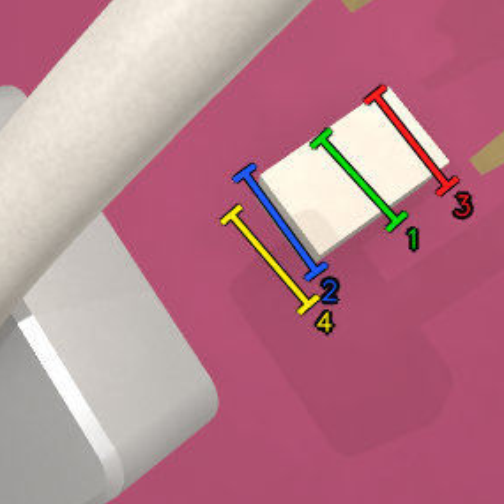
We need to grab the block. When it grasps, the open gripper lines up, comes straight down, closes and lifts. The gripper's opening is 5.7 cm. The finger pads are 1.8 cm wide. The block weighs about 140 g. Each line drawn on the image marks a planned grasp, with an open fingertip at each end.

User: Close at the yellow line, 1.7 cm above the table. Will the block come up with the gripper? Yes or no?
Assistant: No
